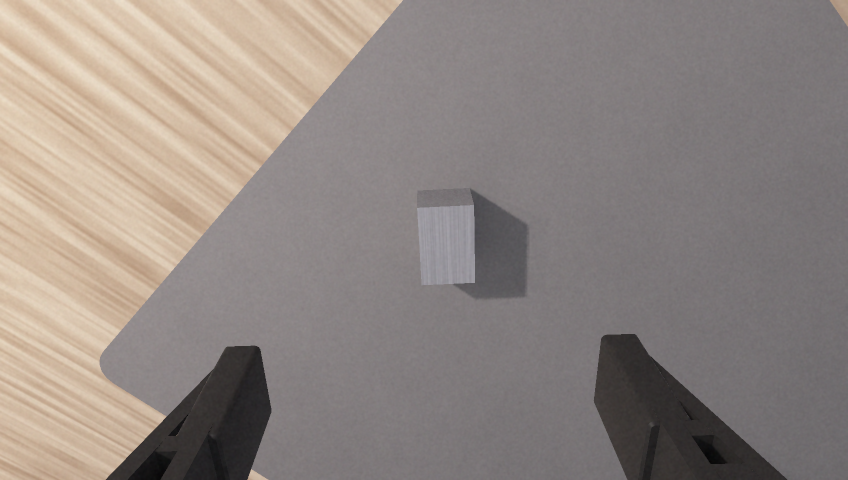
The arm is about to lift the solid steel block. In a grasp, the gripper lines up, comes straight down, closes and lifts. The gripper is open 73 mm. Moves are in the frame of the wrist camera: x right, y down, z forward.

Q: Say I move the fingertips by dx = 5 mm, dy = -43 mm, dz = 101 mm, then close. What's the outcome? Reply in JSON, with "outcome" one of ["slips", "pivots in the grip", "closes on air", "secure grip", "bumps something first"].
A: {"outcome": "secure grip"}

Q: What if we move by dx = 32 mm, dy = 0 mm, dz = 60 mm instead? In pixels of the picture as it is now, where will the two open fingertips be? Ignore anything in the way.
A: (414, 333) and (636, 326)

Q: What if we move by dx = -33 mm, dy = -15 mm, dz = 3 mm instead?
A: (127, 308) and (448, 298)

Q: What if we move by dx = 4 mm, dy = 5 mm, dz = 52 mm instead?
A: (325, 353) and (556, 346)

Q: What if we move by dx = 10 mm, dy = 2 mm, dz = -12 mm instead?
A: (300, 404) and (665, 393)

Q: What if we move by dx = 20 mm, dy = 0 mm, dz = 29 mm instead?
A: (368, 352) and (634, 344)

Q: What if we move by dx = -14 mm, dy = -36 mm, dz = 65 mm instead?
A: (280, 224) and (496, 217)

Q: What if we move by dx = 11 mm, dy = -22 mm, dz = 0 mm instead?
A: (316, 281) and (646, 270)
